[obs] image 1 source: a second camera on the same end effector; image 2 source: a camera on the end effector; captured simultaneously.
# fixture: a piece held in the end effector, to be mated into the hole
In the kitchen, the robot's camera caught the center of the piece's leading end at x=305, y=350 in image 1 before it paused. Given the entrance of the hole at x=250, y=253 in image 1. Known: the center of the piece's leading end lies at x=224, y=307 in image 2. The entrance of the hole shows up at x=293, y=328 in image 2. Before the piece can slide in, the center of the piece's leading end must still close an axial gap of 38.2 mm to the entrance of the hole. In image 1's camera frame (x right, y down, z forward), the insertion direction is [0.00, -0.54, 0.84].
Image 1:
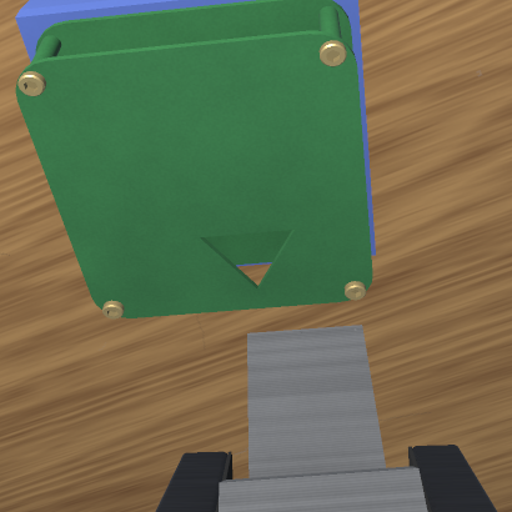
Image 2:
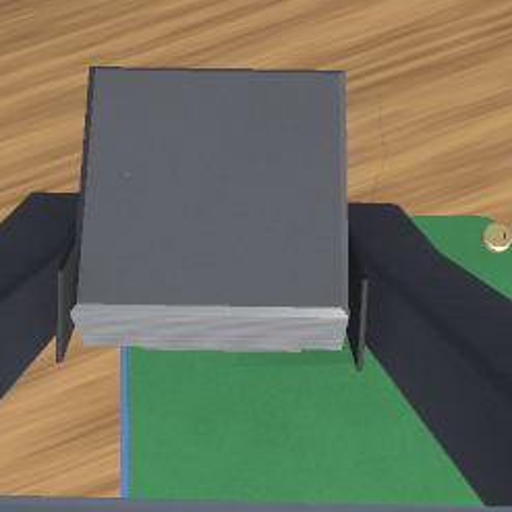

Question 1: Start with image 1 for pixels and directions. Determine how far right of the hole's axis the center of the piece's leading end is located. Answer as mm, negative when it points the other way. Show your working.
Leading end at x=305, y=350, hole at x=250, y=253
Gap along the axis ≈ 38.2 mm
Pushed straight in, it lands at x=301, y=230
Its miss has a component of 50.7 px right
Scale that way ≈ 3.58 px/mm
Offset = 50.7 / 3.58 = 14.2 mm
Final answer: 14.2
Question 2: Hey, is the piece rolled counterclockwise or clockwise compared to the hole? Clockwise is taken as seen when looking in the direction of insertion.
clockwise
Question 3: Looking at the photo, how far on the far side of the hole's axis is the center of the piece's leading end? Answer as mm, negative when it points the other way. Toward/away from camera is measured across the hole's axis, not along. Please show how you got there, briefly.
Image 1: leading end at x=305, y=350, hole at x=250, y=253
Image 2: leading end at x=224, y=307, hole at x=293, y=328
Let g be the gap along the axis, d the offset away from image 1's camera, and s the offset to the right in image 1
s ≈ 14.1 mm
In image 1 it looks 21.5 mm out along the axis: 0.73 g + 0.68 d - 0.03 s = 21.5
In image 2 it looks 0.4 mm out along the axis: 0.29 g + 0.94 d - 0.16 s = 0.4
Solving: g = 38.4 mm, d = -9.0 mm
Final answer: -9.0
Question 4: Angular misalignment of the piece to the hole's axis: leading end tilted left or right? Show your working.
Leading end at x=305, y=350
30 mm back along its center line: x=317, y=479
If it were straight, that would be at x=310, y=480
The difference has a component of 6.7 px right
At about 5.01 px/mm, that's 6.7 / 5.01 = 1.3 mm
Its rear end leans asin(1.3 / 30) = 2° that way, so its leading end points left
Final answer: left
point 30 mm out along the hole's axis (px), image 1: x=247, y=344
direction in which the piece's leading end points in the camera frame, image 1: [-0.04, -0.54, 0.84]
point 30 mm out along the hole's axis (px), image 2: x=305, y=281
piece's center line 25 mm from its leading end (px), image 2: x=219, y=259
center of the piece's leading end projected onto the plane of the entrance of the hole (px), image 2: x=220, y=364
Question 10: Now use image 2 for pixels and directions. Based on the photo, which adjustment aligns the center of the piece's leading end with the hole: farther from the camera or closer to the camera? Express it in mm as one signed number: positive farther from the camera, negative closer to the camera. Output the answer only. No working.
9.9
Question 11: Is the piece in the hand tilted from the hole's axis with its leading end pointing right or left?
right
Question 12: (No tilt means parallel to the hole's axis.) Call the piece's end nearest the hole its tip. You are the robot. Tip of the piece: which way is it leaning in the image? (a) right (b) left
a
